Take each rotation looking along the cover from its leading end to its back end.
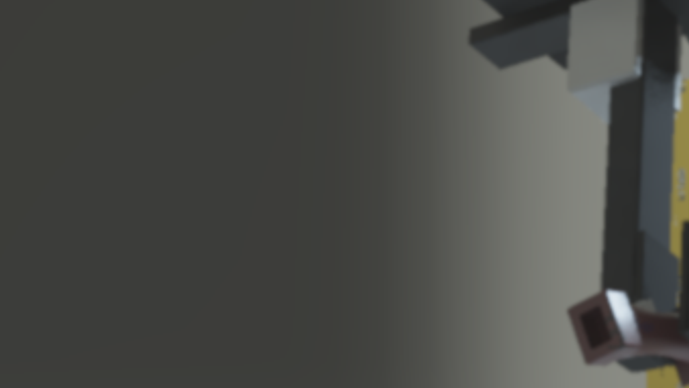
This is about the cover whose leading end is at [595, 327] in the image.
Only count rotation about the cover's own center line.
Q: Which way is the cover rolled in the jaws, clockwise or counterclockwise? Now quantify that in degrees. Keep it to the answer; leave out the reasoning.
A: Counterclockwise, 14°
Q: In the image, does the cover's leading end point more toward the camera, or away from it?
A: Toward
